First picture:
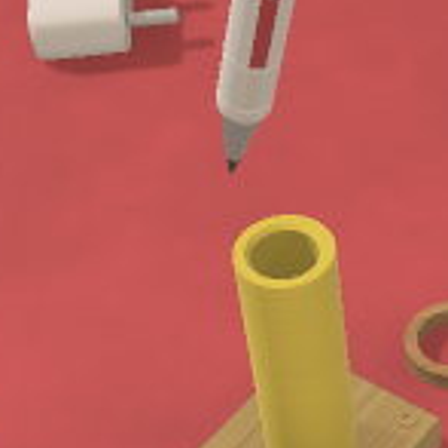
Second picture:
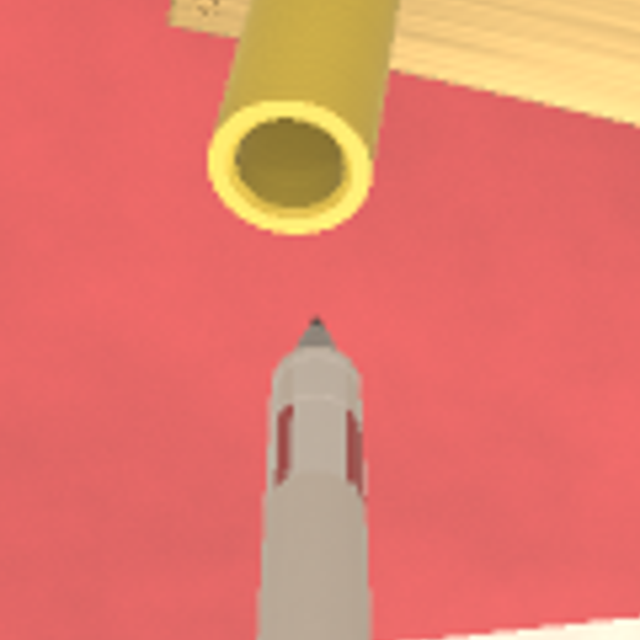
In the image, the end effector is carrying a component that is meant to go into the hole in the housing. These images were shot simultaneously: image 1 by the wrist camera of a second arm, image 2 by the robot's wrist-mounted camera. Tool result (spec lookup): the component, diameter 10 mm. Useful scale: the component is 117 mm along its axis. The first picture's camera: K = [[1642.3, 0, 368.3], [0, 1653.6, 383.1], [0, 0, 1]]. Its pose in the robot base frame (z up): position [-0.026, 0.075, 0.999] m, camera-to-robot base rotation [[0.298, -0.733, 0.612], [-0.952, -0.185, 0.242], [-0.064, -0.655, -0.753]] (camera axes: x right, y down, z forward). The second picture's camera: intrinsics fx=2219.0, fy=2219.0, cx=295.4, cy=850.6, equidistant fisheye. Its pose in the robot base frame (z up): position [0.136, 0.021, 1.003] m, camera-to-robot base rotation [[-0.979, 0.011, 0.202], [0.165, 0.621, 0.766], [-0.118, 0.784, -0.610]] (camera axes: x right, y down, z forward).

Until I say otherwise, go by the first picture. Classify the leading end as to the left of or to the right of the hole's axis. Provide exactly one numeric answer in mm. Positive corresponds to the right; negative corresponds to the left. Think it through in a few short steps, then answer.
Leading end at (231, 170), hole at (284, 250)
Gap along the axis ≈ 24.7 mm
Pushed straight in, it lands at (246, 264)
Its miss has a component of 39.0 px to the left
Scale that way ≈ 4.97 px/mm
Offset = 39.0 / 4.97 = 7.8 mm
=> -7.8
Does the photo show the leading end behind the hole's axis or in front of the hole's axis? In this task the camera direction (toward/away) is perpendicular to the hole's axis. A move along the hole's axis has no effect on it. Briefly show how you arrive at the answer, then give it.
The first picture: leading end at (231, 170), hole at (284, 250)
The second picture: leading end at (316, 321), hole at (289, 168)
Let g be the gap along the axis, d the offset away from the first picture's camera, and s the offset to the right in the first picture
s ≈ -7.8 mm
In the first picture it looks 16.3 mm out along the axis: 0.72 g + 0.69 d + 0.01 s = 16.3
In the second picture it looks 7.1 mm across the axis (right is positive): -0.7 d - 0.71 s = 7.1
Solving: g = 24.9 mm, d = -2.2 mm
=> In front
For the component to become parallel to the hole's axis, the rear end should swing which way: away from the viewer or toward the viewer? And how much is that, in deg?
Away, 16°
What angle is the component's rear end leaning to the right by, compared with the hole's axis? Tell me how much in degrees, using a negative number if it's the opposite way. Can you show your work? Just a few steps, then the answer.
Leading end at (231, 170)
30 mm back along its center line: (249, 72)
If it were straight, that would be at (209, 41)
The difference has a component of 34.6 px to the right
At about 5.73 px/mm, that's 34.6 / 5.73 = 6.0 mm
Its rear end leans asin(6.0 / 30) = 12° that way, so its leading end points to the left
=> 12
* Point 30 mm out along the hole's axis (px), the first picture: (267, 136)
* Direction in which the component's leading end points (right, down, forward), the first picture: [-0.18, 0.45, 0.88]
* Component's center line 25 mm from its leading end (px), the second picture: (315, 397)
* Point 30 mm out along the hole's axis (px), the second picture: (258, 310)
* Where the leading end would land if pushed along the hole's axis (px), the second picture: (337, 204)
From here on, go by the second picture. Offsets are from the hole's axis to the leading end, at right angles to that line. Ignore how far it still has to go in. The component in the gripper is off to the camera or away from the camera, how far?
Away from the camera, 4.1 mm.
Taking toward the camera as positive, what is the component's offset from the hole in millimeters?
-4.1 mm
